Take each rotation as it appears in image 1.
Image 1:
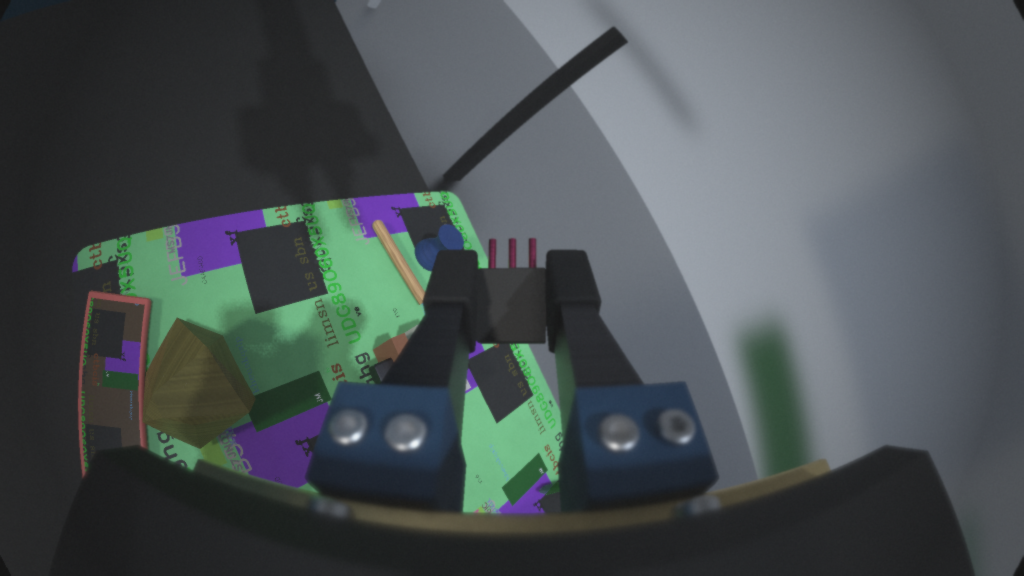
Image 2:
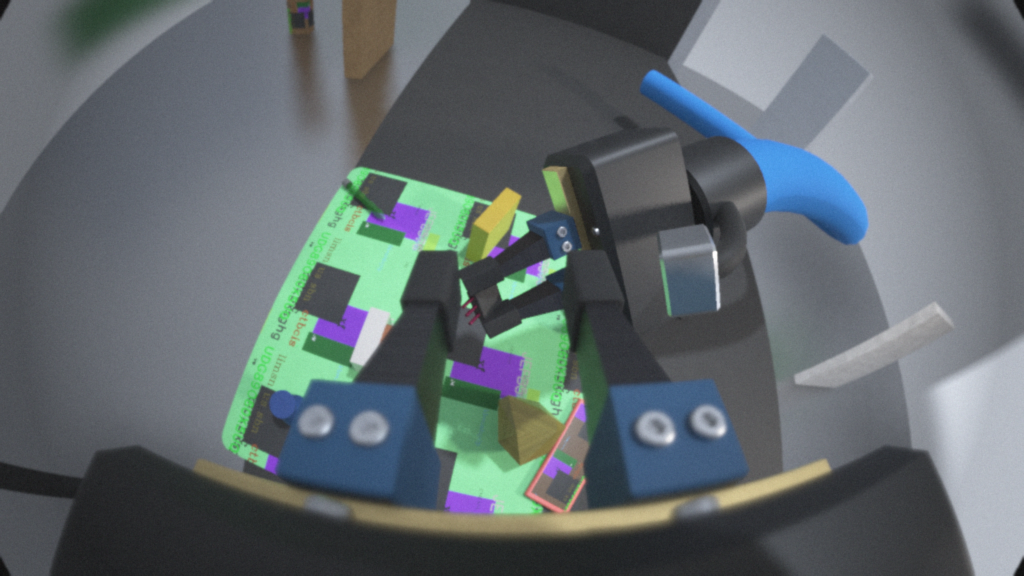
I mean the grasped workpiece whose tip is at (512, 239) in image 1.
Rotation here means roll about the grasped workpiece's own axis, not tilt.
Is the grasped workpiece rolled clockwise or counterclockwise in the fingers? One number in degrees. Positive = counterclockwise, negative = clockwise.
4
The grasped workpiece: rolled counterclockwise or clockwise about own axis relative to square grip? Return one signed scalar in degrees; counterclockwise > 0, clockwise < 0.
4
